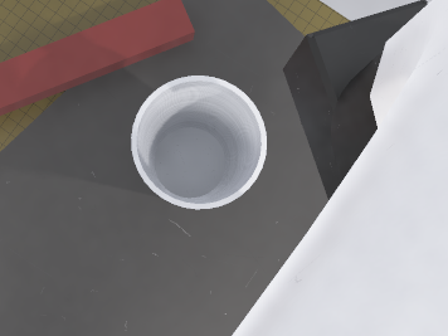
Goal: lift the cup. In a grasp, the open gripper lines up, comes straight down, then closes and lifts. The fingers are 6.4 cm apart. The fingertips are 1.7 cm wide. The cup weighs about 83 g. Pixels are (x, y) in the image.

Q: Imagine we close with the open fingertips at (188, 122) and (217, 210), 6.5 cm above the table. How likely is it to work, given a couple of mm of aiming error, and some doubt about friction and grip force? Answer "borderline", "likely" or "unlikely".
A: borderline
